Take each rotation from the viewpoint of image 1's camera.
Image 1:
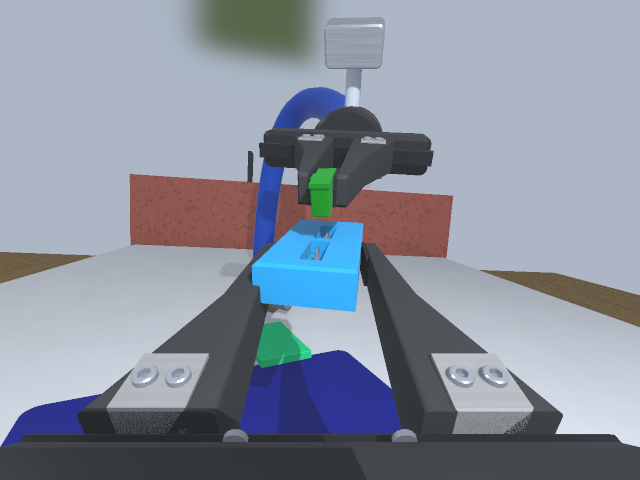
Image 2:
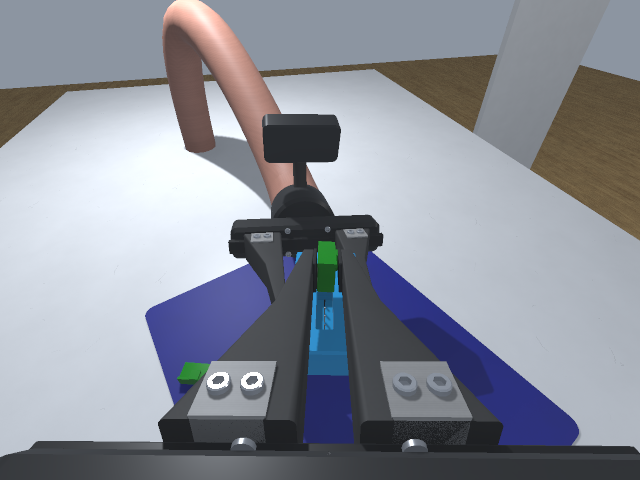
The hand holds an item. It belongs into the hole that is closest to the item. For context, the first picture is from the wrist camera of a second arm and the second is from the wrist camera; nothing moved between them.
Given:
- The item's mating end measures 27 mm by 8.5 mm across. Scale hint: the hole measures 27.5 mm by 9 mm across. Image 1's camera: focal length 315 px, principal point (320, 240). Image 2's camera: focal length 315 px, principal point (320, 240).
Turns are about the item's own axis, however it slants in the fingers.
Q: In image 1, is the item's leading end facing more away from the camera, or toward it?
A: away
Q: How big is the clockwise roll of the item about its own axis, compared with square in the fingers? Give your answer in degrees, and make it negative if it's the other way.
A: -1
